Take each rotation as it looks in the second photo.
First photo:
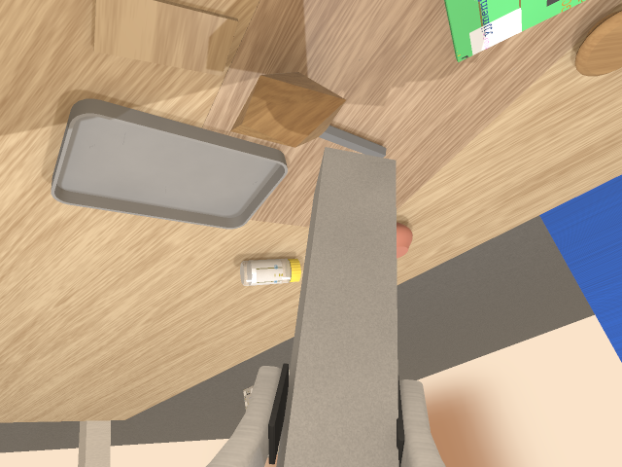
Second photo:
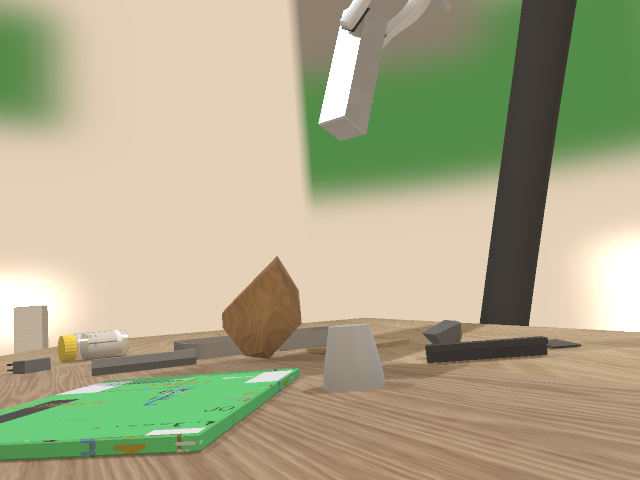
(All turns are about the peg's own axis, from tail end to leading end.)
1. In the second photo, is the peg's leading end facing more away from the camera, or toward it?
toward

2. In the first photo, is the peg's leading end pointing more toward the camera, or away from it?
away

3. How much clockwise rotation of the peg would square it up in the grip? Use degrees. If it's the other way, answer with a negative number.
10
